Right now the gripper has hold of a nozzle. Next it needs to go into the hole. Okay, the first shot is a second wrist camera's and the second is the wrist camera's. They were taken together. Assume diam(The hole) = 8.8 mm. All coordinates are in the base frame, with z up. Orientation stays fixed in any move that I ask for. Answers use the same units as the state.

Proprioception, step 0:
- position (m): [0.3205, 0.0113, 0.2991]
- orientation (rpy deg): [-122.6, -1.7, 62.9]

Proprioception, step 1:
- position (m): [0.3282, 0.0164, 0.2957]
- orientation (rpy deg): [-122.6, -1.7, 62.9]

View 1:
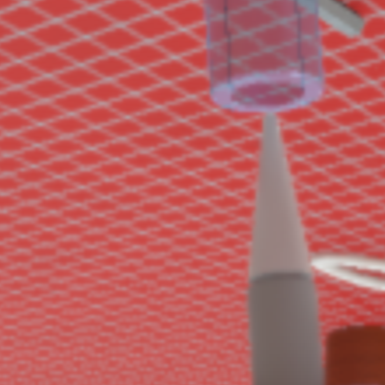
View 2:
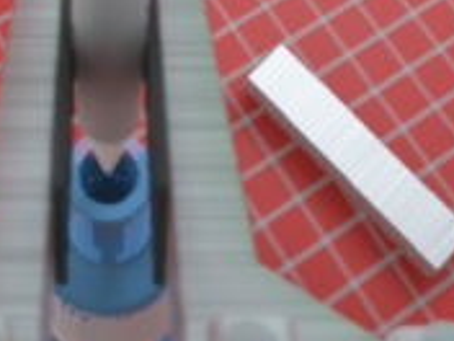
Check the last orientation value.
[-122.6, -1.7, 62.9]
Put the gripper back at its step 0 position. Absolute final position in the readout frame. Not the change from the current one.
[0.3205, 0.0113, 0.2991]
